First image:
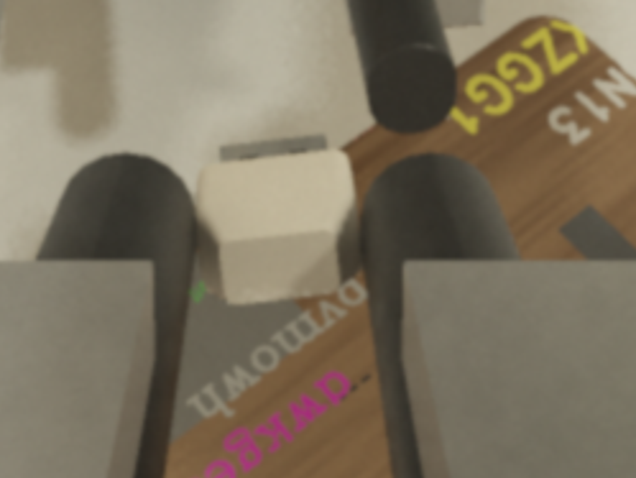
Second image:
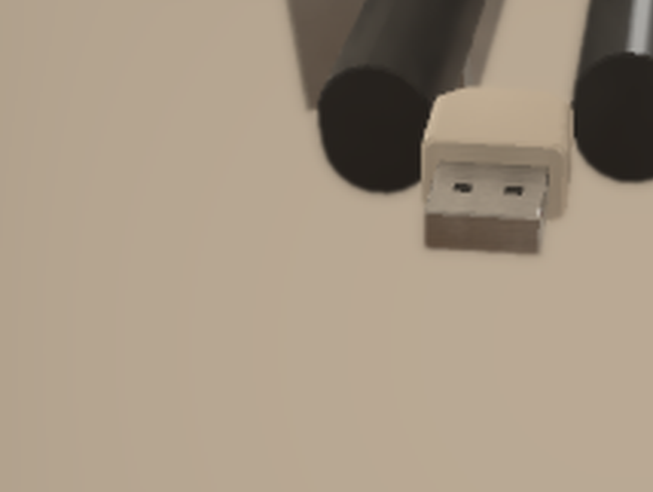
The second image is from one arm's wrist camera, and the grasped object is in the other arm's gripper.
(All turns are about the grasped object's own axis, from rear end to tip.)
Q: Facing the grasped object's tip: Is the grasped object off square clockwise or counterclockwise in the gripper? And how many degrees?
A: Clockwise, 7 deg
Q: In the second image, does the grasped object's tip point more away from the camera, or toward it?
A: Toward
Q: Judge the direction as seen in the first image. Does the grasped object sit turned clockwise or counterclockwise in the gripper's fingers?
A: Counterclockwise
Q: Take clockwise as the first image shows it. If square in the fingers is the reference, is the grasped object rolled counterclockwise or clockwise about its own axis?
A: Counterclockwise
